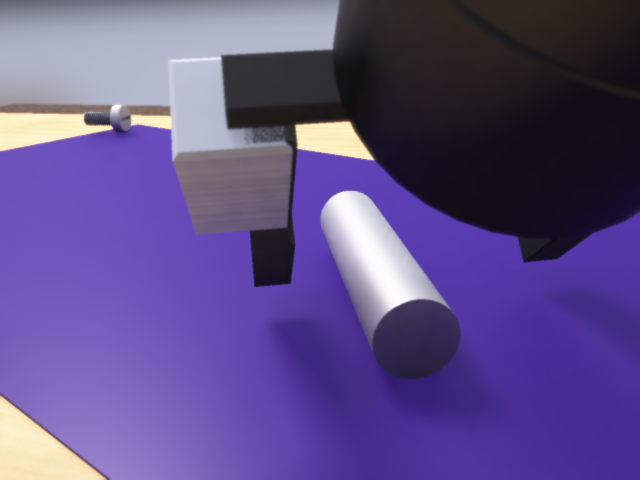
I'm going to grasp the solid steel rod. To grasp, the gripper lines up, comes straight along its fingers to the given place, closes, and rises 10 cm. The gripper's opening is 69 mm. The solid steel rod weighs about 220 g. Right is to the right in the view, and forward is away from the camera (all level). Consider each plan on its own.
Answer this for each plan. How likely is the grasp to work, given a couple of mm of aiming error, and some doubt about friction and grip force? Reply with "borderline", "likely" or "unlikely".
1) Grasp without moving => likely
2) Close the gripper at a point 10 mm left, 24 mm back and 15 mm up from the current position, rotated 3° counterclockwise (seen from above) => unlikely
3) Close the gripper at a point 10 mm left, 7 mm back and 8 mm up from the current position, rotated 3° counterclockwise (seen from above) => borderline
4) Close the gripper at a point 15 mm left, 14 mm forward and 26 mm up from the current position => unlikely
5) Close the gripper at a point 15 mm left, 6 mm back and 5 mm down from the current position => likely
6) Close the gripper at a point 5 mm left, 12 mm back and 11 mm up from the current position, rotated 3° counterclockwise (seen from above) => unlikely
